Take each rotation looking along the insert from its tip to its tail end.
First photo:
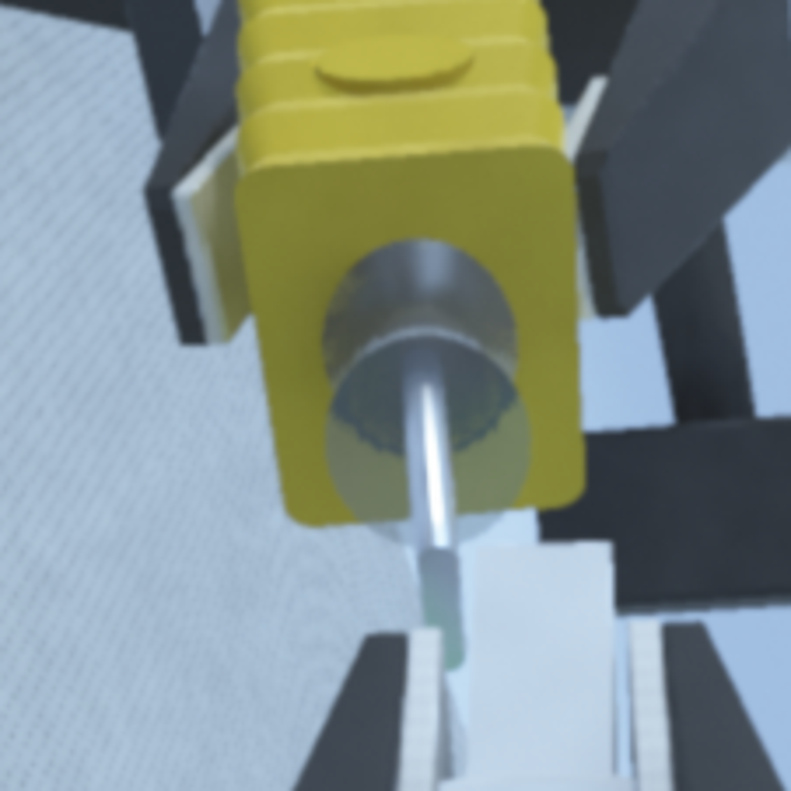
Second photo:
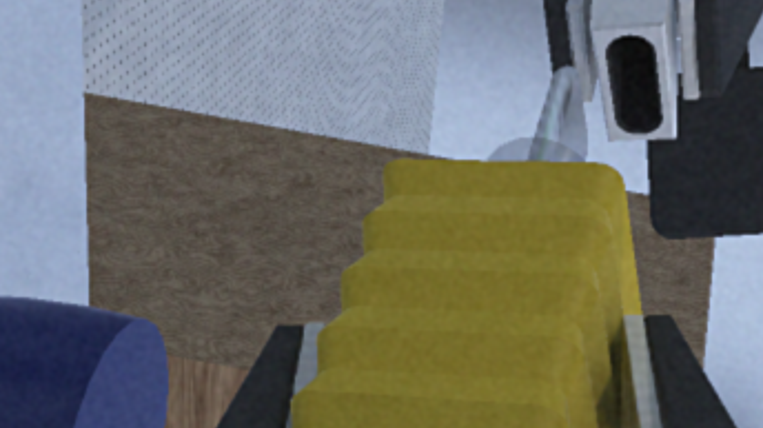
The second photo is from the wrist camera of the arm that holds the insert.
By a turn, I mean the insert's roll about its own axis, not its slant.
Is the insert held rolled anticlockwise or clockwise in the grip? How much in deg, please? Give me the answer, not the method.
Clockwise, 8°

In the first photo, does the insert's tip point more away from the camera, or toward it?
Toward

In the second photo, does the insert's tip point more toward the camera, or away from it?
Away

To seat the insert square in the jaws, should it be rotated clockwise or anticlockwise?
Anticlockwise
